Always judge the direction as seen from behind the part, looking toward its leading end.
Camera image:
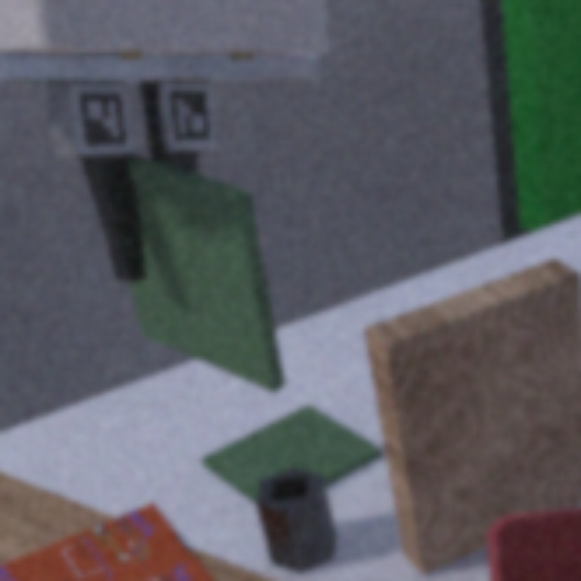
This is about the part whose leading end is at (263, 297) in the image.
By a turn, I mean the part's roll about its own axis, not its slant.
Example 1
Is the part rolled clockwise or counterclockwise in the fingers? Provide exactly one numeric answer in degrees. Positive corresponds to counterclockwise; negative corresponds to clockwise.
-15
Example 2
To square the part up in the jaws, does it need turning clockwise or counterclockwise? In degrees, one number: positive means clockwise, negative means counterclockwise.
-15
